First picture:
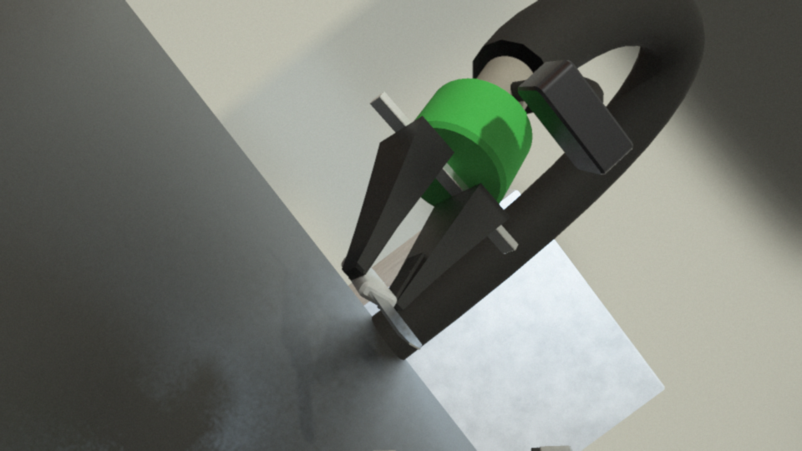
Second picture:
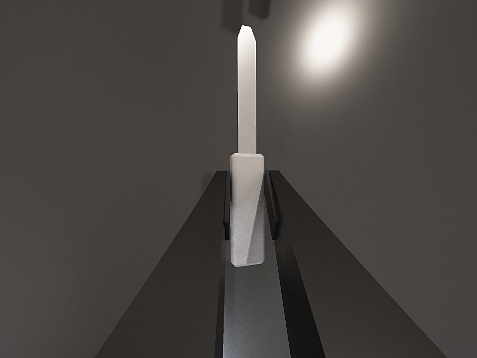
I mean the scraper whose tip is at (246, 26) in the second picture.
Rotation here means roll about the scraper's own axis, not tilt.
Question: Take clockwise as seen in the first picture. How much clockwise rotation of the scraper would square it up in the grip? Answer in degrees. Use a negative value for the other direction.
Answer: 15.1
